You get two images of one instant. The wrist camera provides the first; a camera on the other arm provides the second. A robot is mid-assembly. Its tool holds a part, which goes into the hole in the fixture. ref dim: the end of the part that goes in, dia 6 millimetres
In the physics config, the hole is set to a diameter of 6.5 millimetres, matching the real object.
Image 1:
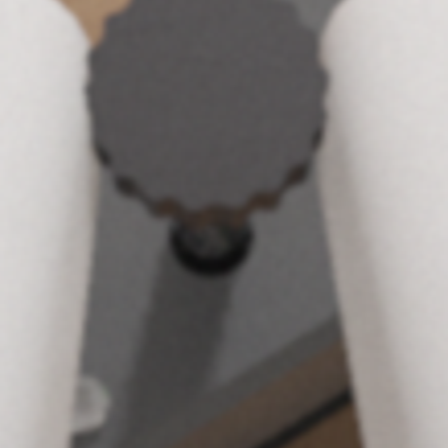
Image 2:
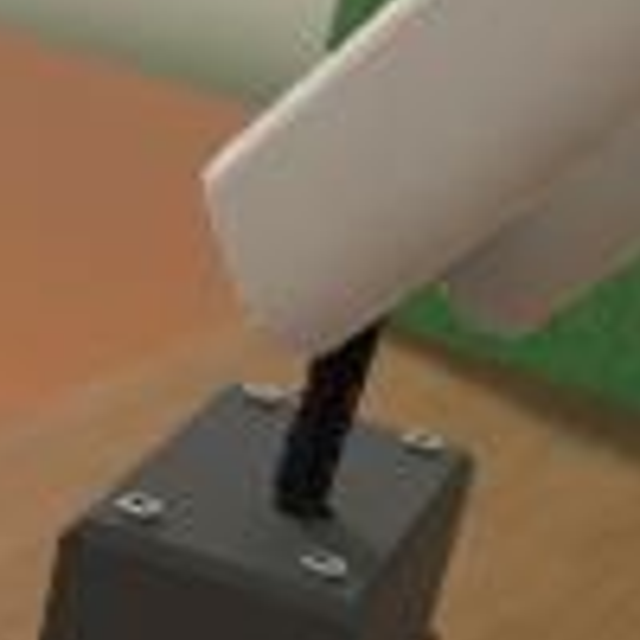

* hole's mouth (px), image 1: (211, 236)
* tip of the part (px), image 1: (210, 215)
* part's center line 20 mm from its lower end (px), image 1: (207, 147)
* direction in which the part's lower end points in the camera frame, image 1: [0.05, 0.39, 0.92]
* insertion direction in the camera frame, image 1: [0.04, 0.47, 0.88]
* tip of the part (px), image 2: (298, 492)
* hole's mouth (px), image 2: (304, 508)
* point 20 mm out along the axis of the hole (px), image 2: (354, 306)
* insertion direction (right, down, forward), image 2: [-0.19, 0.84, 0.50]
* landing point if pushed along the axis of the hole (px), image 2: (295, 503)
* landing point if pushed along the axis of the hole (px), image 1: (210, 220)

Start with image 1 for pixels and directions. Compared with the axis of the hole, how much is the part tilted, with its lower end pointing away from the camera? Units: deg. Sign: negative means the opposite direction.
5

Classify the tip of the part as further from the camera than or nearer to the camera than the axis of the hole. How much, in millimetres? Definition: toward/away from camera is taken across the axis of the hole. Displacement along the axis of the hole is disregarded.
further, 1 mm

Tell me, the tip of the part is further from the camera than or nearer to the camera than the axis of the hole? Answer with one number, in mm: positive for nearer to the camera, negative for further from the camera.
-1

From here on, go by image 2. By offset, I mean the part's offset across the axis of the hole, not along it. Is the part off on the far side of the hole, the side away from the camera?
Yes

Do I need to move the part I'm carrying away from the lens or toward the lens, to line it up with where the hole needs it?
I need to move it toward the lens.

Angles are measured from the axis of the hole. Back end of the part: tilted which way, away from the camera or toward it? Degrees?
Toward the camera, 4°

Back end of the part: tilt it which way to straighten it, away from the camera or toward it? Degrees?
Away from the camera, 4°
